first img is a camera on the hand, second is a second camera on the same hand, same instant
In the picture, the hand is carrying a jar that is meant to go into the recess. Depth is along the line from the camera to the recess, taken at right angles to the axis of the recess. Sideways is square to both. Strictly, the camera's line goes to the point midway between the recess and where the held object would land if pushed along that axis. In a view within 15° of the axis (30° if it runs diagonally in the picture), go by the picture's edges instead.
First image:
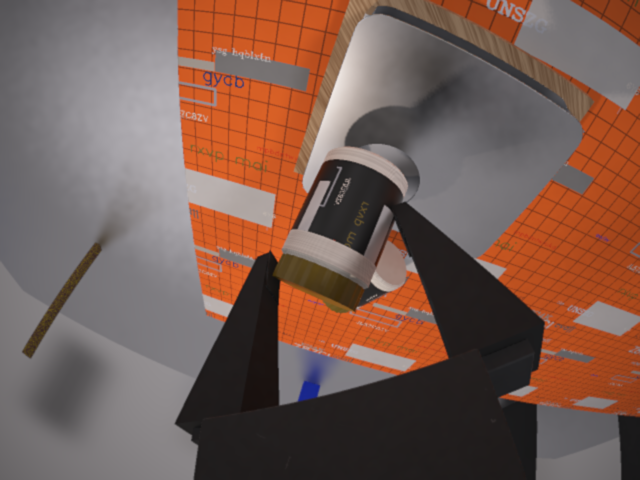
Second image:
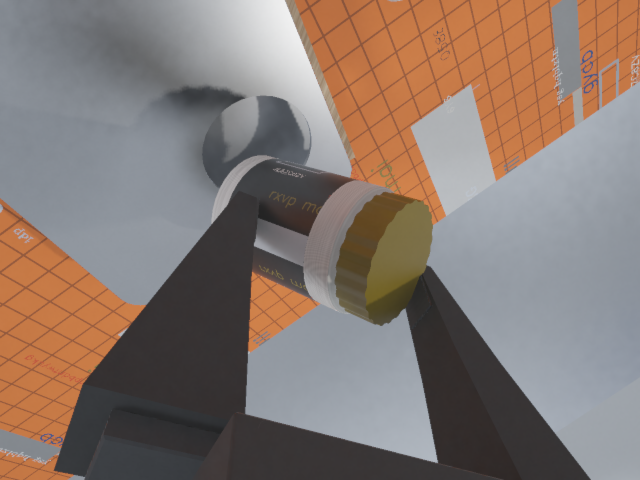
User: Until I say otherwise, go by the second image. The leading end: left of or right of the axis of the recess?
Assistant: left
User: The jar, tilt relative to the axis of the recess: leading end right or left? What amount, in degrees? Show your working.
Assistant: Leading end at [252, 209]
50 mm back along its center line: [346, 244]
If it were straight, that would be at [291, 286]
The difference has a component of 68.7 px right
At about 2.73 px/mm, that's 68.7 / 2.73 = 25.2 mm
Its back end leans asin(25.2 / 50) = 30° that way, so its leading end points left
Answer: 30° left
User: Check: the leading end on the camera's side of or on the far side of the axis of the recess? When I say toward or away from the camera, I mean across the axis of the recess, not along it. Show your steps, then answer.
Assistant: The second image: leading end at [252, 209], recess at [259, 150]
The first image: leading end at [367, 170], recess at [379, 178]
Let g be the gap along the axis, d the offset away from the second image's camera, and s the offset to the right in the second image
s ≈ -15.6 mm
In the second image it looks 19.3 mm out along the axis: 0.53 g + 0.84 d + 0.06 s = 19.3
In the first image it looks -3.2 mm out along the axis: 0.6 g - 0.21 d + 0.78 s = -3.2
Solving: g = 19.1 mm, d = 12.0 mm
Answer: far side
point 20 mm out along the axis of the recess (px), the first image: [375, 198]
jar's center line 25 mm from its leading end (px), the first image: [350, 209]
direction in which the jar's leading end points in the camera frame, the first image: [0.40, -0.89, 0.20]
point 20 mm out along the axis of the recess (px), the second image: [273, 173]
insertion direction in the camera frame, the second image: [-0.38, -0.60, 0.70]
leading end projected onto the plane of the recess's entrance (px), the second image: [240, 187]
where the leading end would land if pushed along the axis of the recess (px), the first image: [372, 152]
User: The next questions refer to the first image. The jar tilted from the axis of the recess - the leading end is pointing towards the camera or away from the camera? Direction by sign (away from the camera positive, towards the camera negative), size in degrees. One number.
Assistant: -29
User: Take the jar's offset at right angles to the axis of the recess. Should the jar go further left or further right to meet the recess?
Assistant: right
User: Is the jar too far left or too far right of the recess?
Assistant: left
